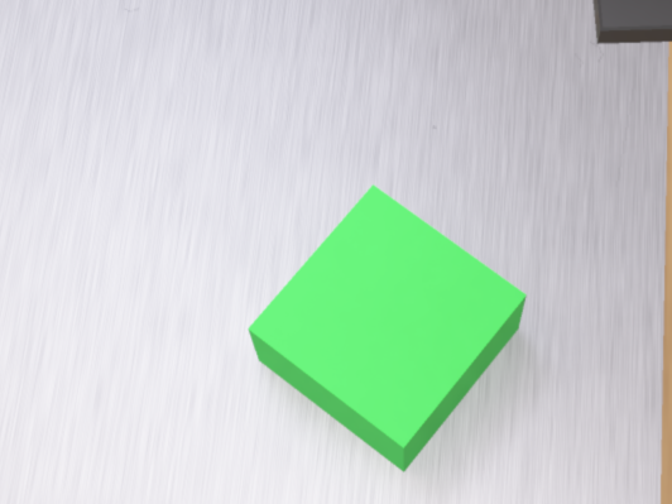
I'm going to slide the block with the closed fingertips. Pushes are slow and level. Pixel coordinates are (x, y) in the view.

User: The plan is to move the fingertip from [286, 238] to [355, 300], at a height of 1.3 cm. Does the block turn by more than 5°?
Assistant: No.
